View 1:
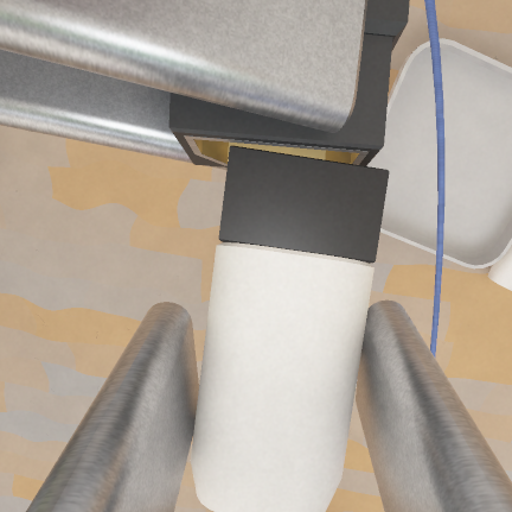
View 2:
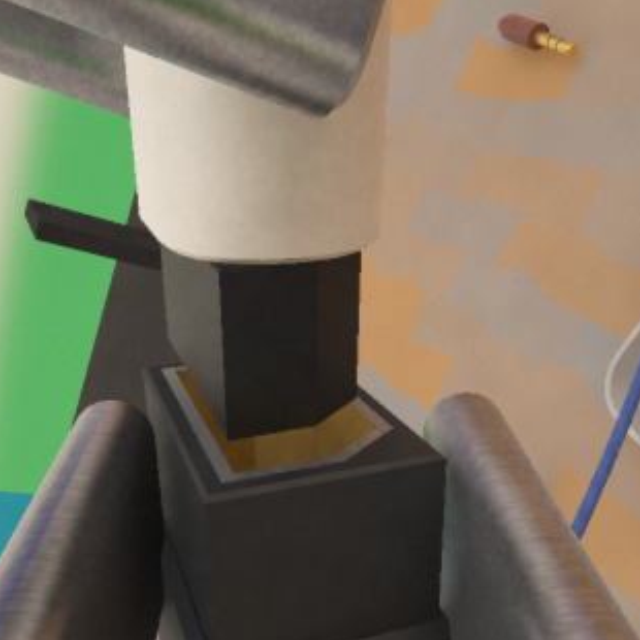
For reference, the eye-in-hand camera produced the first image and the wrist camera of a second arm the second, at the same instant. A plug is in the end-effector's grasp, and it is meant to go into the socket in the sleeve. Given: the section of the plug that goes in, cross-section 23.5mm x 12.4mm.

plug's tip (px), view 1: x=307, y=167
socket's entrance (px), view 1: x=276, y=158
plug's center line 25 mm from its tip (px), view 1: x=286, y=323
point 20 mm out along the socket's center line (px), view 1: x=269, y=285
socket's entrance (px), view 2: x=271, y=403
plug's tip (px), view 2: x=259, y=374
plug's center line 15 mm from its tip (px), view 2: x=254, y=211
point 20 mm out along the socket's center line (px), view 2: x=260, y=164
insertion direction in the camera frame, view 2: [0.03, 0.92, 0.38]
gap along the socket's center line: 1.0 mm
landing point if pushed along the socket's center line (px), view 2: x=260, y=384
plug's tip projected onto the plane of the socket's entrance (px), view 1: x=308, y=161
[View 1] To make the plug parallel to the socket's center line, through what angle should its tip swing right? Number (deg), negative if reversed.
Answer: -4.3
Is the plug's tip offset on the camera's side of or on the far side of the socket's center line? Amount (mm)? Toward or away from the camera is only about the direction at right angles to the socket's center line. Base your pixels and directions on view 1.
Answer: 0.6 mm to the far side
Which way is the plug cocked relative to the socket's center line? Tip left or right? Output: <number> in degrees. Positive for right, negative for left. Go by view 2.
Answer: -1.3
